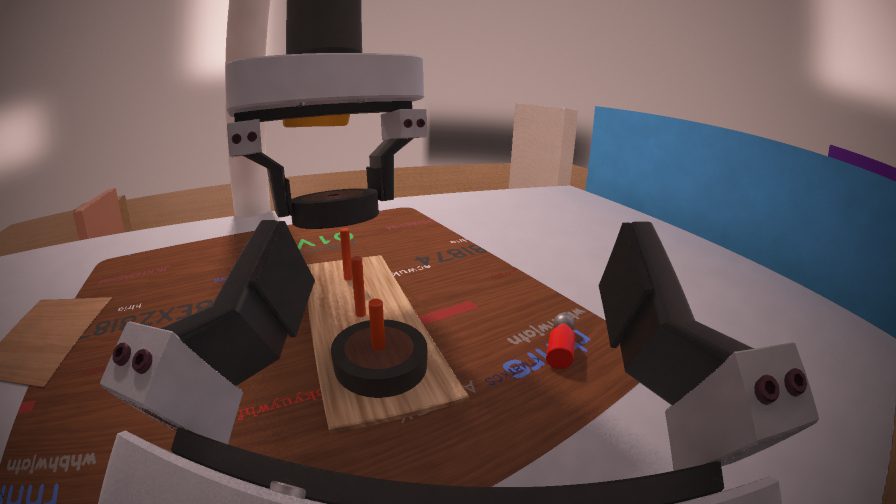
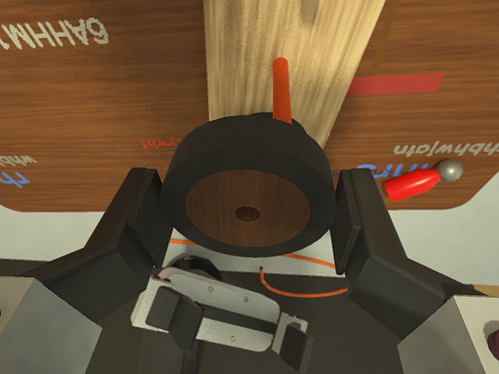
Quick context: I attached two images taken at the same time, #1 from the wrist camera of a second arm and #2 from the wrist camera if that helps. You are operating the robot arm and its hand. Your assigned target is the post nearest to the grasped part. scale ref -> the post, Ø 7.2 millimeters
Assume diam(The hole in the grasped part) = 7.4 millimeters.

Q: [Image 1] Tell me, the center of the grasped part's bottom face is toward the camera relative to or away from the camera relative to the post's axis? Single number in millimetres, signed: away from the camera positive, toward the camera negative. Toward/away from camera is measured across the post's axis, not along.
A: -2.0

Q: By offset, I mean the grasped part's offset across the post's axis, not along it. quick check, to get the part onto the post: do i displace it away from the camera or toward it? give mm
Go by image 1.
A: away from the camera, 2.0 mm

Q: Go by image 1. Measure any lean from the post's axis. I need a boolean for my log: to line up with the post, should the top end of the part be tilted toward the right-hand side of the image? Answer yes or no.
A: yes

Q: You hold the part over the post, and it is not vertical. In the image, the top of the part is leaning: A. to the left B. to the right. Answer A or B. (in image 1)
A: A

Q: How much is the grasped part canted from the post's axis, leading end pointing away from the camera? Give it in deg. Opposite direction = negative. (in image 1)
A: -7
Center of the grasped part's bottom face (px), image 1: [335, 218]
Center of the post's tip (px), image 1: [356, 258]
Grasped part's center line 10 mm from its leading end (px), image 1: [333, 201]
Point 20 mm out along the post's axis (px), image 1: [354, 227]
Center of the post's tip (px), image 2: [282, 125]
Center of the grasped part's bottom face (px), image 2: [250, 180]
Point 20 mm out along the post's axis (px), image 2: [283, 166]
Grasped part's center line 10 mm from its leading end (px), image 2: [248, 204]
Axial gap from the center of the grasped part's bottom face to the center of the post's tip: 26.9 mm
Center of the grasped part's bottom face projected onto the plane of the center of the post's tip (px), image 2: [253, 124]
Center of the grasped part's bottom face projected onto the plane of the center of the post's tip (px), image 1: [338, 260]
